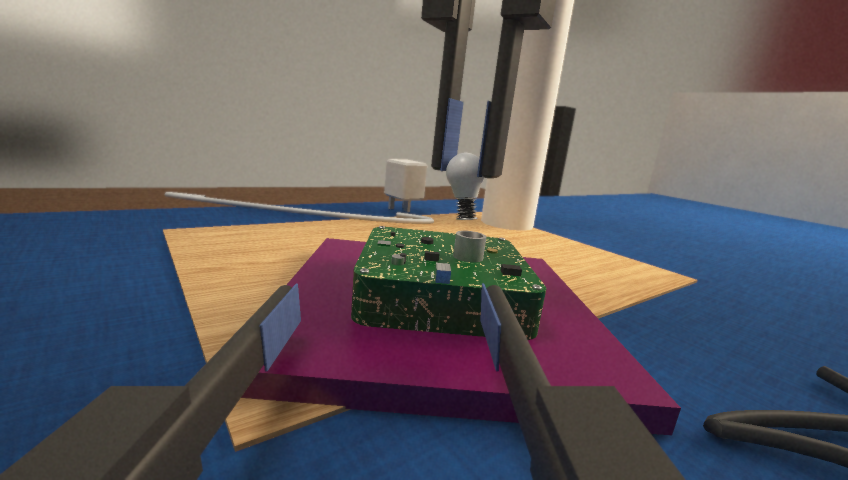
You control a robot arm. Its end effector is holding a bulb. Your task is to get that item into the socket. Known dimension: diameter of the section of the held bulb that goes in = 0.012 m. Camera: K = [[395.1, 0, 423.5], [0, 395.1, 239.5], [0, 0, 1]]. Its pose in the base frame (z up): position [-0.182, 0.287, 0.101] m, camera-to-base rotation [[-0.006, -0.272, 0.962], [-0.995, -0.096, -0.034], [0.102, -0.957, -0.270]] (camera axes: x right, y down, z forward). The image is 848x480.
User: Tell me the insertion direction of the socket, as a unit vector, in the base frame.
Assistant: [0.00, 0.00, -1.00]
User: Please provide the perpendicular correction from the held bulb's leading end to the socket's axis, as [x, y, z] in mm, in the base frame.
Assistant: [-2.0, -3.2, 0.0]
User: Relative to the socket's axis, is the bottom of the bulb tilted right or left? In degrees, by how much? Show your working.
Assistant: Bottom at (466, 219)
30 mm back along its center line: (465, 163)
If it were straight, that would be at (474, 163)
The difference has a component of 9.2 px left
At about 1.91 px/mm, that's 9.2 / 1.91 = 4.8 mm
Its upper end leans asin(4.8 / 30) = 9° that way, so its bottom points right
So: right, 9°
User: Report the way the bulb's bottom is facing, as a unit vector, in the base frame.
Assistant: [-0.17, -0.14, -0.98]
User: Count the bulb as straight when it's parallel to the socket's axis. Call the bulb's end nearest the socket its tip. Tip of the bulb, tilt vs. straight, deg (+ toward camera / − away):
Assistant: 9°
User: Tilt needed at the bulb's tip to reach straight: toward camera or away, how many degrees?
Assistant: Away, 9°
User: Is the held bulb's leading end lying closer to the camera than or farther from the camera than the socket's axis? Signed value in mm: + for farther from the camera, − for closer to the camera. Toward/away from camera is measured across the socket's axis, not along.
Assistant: +1.5
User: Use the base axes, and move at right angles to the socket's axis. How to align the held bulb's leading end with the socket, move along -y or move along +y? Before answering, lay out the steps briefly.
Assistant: Move right ≈ 3.5 mm, along [-0.15, -0.99, 0.00]
Move farther from the camera ≈ -1.5 mm, along [0.99, -0.15, 0.00]
y: 3.5 × -0.99 + -1.5 × -0.15 = -3.2 mm
So: -y
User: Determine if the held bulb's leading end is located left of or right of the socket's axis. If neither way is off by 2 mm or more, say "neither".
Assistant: left
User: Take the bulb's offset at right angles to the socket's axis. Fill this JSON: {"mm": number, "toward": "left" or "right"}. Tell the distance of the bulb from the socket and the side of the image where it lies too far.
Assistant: {"mm": 3.5, "toward": "left"}
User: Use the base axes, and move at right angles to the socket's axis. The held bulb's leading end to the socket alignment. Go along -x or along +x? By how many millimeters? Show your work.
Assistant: Move right ≈ 3.5 mm, along [-0.15, -0.99, 0.00]
Move farther from the camera ≈ -1.5 mm, along [0.99, -0.15, 0.00]
x: 3.5 × -0.15 + -1.5 × 0.99 = -2.0 mm
So: -x, 2.0 mm
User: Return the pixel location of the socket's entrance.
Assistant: (471, 234)
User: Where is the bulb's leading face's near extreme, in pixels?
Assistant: (466, 220)
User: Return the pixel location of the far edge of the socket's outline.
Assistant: (471, 231)
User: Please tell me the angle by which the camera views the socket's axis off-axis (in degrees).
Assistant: 76°
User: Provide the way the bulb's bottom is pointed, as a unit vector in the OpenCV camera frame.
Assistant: [0.04, 0.99, 0.11]
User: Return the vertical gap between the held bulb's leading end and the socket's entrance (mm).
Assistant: 7.7 mm
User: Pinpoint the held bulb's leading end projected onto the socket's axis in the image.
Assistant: (473, 220)
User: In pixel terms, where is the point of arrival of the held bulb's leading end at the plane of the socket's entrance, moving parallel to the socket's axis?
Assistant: (464, 233)
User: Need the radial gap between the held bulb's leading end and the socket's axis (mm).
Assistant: 3.8 mm
